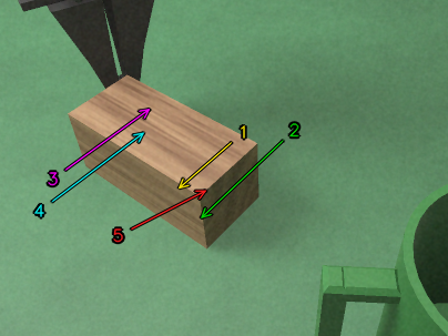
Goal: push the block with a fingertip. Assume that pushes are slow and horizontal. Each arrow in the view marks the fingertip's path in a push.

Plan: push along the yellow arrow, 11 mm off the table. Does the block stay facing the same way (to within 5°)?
No.
